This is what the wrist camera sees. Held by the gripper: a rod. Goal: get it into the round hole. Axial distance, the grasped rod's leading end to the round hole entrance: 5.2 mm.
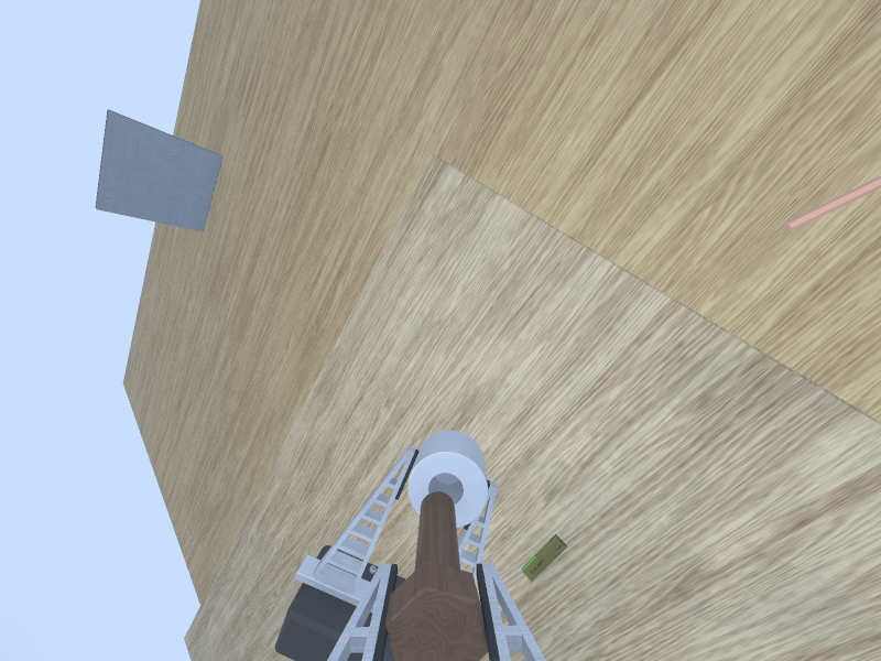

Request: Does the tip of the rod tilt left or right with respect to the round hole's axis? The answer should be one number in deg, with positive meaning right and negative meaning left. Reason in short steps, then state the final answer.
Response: Tip at (437, 508)
50 mm back along its center line: (437, 593)
If it were straight, that would be at (424, 599)
The difference has a component of 11.9 px right
At about 2.84 px/mm, that's 11.9 / 2.84 = 4.2 mm
Its rear end leans asin(4.2 / 50) = 5° that way, so its tip points left
Final answer: -5

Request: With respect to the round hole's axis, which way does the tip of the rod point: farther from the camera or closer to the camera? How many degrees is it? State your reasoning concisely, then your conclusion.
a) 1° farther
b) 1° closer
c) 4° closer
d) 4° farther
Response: If it were straight, the rod would be seen about 35° from end-on
It's seen about 31° from end-on
Its rear end leans 35 - 31 = 4° closer to the camera, so its tip points farther from the camera
Final answer: d

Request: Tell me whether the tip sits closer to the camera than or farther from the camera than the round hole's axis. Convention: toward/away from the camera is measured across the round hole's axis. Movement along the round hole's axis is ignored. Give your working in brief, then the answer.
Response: Tip at (437, 508), round hole at (445, 489)
Gap along the axis ≈ 5.2 mm
Pushed straight in, it lands at (438, 502)
Its miss has a component of 13.4 px farther from the camera
Scale that way ≈ 1.79 px/mm
Offset = 13.4 / 1.79 = 7.5 mm
Final answer: farther
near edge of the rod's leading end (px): (439, 491)
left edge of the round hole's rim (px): (428, 486)
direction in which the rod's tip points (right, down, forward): [-0.02, -0.03, 1.00]
